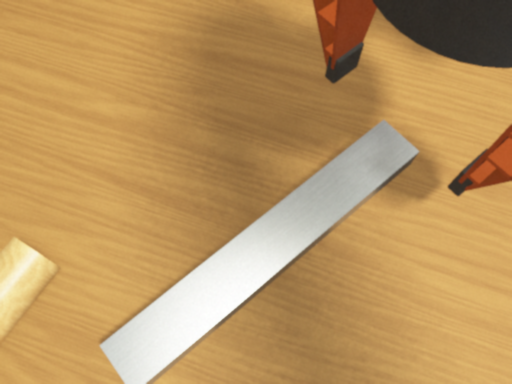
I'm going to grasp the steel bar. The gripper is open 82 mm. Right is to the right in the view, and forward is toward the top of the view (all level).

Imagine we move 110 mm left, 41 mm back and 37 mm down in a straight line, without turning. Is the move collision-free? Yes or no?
No
